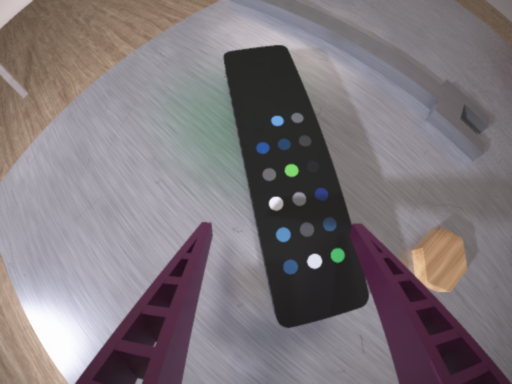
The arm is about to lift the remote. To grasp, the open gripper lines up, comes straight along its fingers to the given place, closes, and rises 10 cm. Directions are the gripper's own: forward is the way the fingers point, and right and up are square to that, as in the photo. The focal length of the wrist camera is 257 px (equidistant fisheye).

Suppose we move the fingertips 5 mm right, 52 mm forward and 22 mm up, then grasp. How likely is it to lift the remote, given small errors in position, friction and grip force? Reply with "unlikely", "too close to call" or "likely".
likely

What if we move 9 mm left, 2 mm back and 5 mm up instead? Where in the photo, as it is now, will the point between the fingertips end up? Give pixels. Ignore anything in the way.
[261, 221]

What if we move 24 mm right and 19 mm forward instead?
[328, 208]

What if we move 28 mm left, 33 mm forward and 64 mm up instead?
[223, 70]

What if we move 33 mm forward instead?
[278, 195]

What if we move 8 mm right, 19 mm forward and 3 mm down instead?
[296, 213]

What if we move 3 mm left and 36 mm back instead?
[281, 295]

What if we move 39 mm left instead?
[191, 228]

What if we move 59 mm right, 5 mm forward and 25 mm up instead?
[413, 174]
